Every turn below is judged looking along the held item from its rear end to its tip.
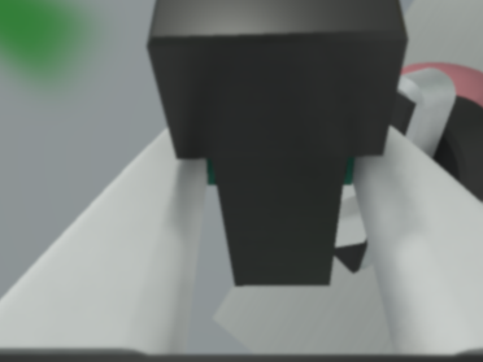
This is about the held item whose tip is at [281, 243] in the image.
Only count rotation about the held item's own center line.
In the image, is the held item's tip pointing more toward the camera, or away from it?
Away
